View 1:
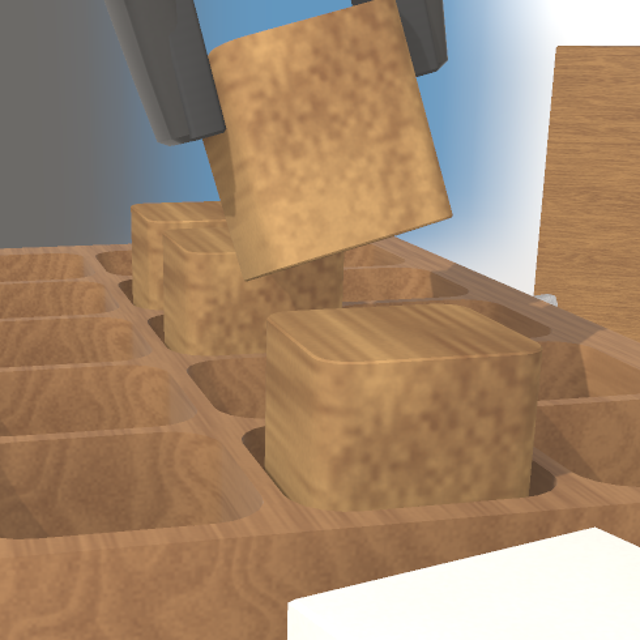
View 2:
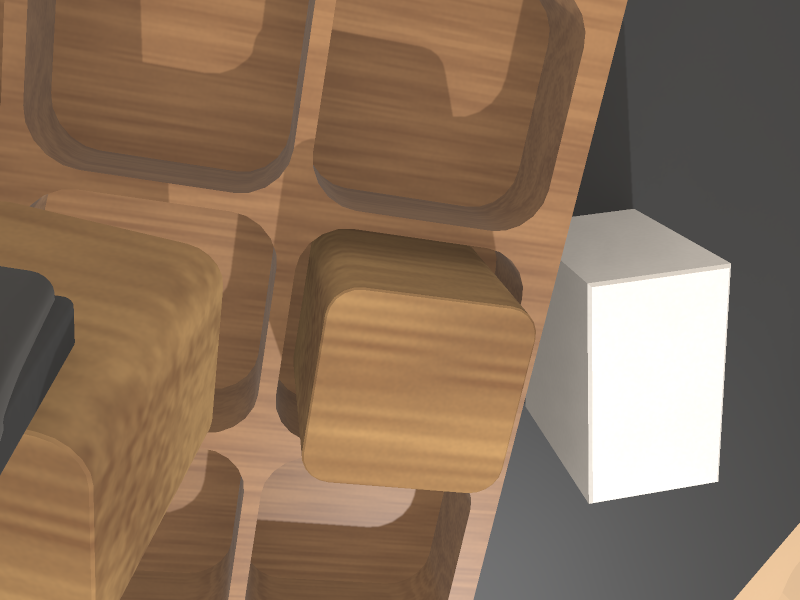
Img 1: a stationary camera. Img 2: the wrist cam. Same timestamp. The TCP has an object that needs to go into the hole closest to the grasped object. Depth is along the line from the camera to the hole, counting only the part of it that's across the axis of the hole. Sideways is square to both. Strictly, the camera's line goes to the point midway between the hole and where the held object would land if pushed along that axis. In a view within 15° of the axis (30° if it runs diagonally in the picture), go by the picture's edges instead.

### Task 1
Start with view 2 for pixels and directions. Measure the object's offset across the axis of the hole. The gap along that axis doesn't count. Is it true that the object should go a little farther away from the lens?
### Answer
Yes

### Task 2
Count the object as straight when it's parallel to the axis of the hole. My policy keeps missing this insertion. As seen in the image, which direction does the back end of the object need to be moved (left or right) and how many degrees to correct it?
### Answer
Right, 10 degrees

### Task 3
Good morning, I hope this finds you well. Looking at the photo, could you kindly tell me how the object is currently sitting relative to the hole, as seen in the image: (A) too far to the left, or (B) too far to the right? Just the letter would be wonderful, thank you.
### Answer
A

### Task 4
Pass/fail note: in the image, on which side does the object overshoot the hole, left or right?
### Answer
Left

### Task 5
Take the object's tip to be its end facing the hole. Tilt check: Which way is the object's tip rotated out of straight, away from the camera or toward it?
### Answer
The tip is rotated 18° toward the camera.
